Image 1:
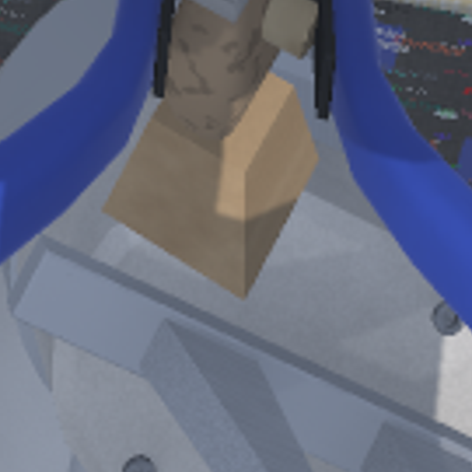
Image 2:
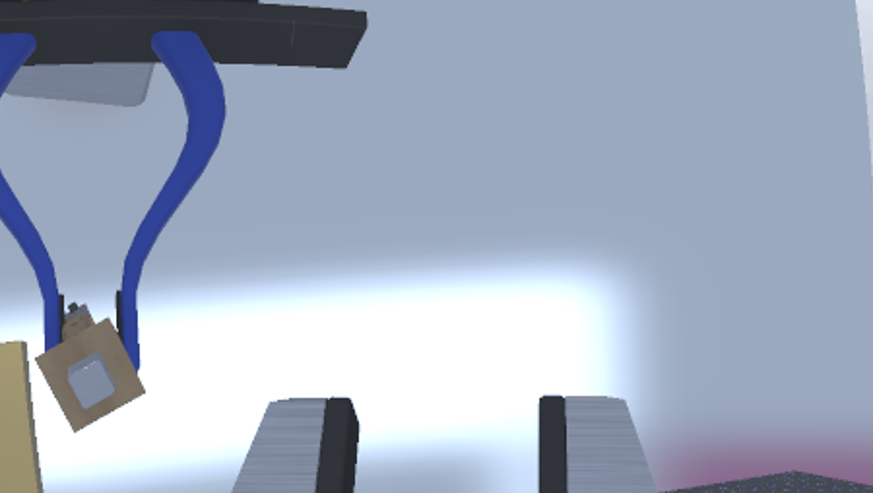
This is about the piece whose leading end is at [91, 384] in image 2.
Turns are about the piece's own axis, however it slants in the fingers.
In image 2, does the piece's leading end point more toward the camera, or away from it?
toward
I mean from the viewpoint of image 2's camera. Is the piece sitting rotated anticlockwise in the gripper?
yes
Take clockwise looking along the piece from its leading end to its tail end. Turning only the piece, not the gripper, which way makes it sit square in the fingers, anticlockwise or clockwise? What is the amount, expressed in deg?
clockwise, 24°
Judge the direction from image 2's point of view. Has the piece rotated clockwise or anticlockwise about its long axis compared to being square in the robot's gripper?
anticlockwise
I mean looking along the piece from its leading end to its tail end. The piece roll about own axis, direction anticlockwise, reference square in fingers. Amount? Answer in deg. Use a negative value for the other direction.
24
